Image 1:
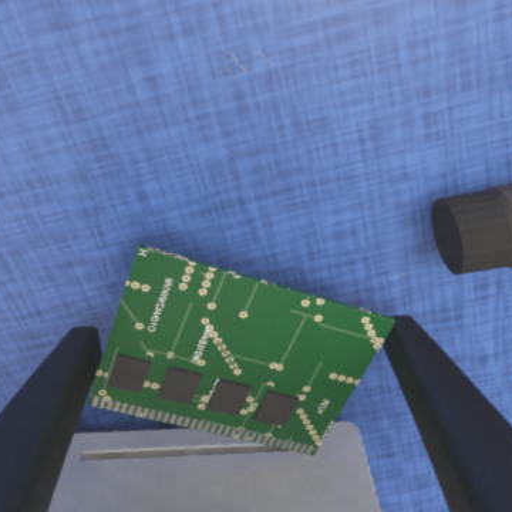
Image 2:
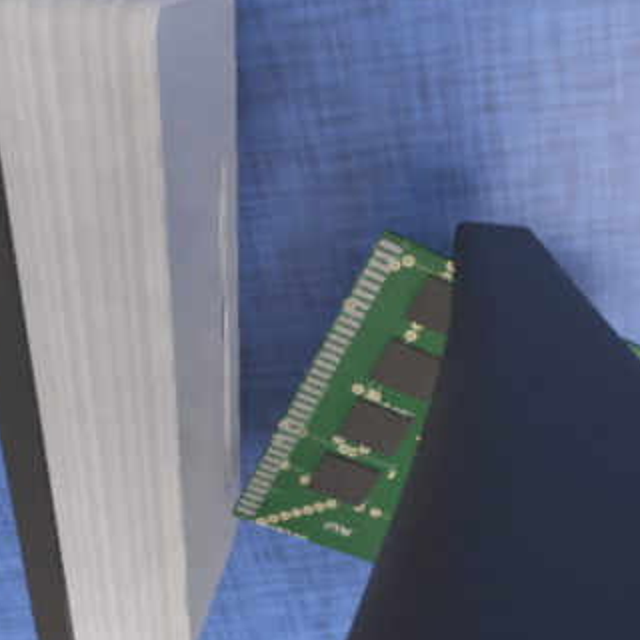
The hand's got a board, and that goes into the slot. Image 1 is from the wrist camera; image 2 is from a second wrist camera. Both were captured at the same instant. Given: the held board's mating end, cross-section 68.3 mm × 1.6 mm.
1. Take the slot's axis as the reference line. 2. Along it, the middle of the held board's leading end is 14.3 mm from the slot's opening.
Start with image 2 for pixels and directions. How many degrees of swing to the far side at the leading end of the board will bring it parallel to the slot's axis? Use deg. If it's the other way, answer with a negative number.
13
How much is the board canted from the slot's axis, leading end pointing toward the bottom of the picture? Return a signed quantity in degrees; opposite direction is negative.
-17
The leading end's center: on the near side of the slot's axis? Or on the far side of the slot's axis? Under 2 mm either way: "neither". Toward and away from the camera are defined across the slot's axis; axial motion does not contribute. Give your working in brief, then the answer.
Image 2: leading end at (300, 383), slot at (225, 342)
Image 1: leading end at (205, 429), slot at (194, 450)
Let g be the gap along the axis, d the offset away from image 2's camera, and s the offset downward in image 2
s ≈ 5.9 mm
In image 2 it looks 13.6 mm out along the axis: 0.97 g + 0.25 d - 0.01 s = 13.6
In image 1 it looks 3.5 mm across the axis (right is positive): 0.73 d + 0.68 s = 3.5
Solving: g = 14.3 mm, d = -0.7 mm
Answer: neither
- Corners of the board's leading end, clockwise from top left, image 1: (92, 401), (308, 450), (309, 455), (91, 406)
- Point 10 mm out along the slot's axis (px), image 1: (192, 427)
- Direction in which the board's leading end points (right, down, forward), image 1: [-0.35, 0.87, 0.35]
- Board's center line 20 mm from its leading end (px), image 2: (402, 423)
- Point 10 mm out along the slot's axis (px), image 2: (282, 347)
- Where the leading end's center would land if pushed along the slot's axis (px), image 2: (218, 376)
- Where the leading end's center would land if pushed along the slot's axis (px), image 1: (207, 463)
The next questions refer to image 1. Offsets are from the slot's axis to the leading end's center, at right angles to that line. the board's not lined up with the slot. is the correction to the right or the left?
to the left
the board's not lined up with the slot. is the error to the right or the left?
to the right
